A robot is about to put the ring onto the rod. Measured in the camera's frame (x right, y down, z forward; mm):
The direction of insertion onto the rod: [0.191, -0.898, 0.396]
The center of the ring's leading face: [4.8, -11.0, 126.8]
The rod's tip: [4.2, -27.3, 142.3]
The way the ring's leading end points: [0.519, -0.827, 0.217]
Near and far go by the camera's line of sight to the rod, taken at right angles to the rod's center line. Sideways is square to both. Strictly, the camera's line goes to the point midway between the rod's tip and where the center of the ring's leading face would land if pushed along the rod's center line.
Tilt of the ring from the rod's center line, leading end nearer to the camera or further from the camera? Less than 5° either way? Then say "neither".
Nearer

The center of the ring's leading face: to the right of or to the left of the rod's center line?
Right

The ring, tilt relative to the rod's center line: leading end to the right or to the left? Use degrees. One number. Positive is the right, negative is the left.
20

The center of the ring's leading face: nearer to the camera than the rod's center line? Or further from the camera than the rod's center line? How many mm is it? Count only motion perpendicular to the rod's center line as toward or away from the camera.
8 mm nearer
